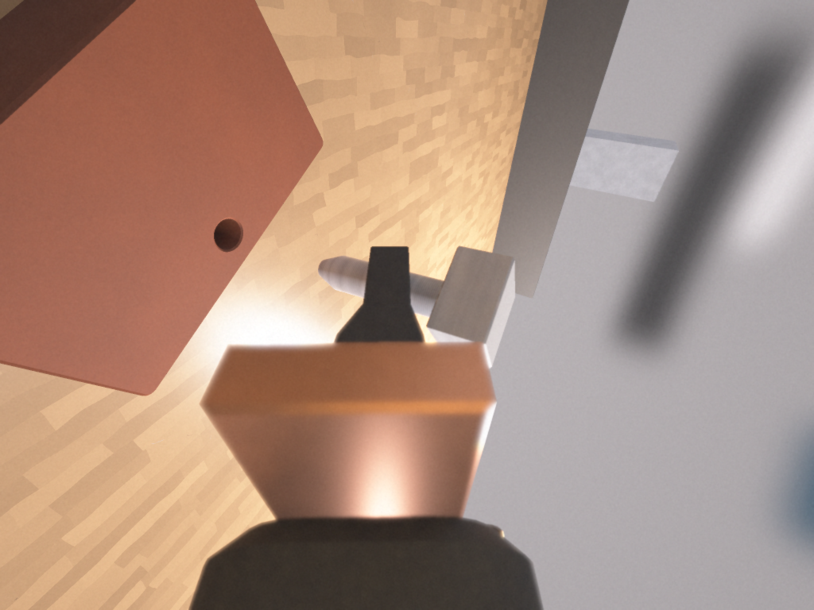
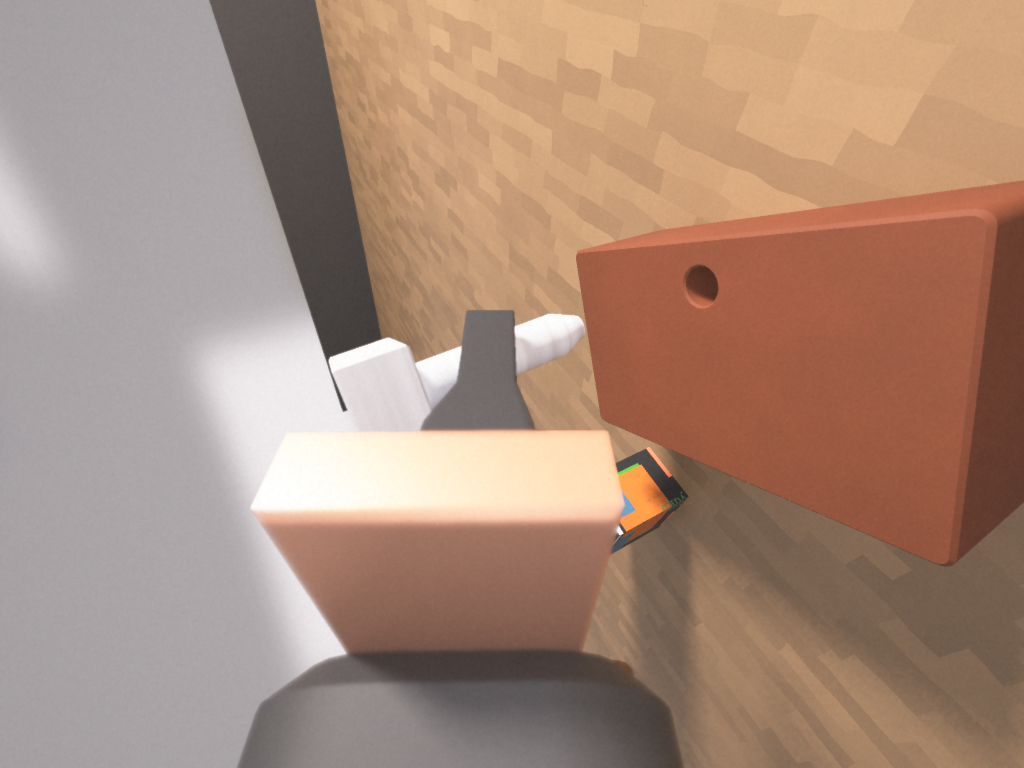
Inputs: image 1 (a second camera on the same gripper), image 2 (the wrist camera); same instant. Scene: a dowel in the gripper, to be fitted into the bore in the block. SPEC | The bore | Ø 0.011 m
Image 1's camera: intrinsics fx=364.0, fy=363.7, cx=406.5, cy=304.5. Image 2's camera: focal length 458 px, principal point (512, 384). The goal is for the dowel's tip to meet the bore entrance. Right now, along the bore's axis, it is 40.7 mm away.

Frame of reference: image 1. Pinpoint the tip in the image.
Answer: (323, 268)
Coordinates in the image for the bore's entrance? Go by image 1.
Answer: (228, 234)
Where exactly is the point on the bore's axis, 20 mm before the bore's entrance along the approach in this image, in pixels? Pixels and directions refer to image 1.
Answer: (272, 250)
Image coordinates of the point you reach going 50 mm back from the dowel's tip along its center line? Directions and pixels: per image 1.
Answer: (480, 311)
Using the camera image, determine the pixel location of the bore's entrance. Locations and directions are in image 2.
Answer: (700, 286)
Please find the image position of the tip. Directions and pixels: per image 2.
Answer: (578, 326)
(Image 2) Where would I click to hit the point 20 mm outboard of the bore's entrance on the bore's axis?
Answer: (644, 305)
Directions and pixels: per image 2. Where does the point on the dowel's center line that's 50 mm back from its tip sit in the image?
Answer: (377, 404)
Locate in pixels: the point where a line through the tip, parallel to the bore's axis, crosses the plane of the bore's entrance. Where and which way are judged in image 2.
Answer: (700, 287)
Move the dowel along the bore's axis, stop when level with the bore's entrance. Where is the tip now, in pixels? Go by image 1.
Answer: (228, 235)
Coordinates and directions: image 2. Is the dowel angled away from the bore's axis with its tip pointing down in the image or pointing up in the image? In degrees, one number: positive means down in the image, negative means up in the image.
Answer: -3
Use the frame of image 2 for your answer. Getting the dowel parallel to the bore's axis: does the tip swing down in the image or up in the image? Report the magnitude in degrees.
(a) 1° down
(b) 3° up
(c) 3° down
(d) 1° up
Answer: c
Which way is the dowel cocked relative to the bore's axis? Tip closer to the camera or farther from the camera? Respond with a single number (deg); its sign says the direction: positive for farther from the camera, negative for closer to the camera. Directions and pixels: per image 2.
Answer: -3
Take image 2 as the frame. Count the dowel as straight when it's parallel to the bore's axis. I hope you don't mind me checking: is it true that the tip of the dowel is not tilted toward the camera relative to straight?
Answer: No
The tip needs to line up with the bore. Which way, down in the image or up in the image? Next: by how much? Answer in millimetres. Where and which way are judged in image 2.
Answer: up, 0.1 mm
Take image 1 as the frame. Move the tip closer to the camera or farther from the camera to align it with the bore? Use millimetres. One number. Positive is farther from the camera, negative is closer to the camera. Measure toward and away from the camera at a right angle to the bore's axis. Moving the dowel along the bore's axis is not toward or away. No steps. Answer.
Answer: 0.1
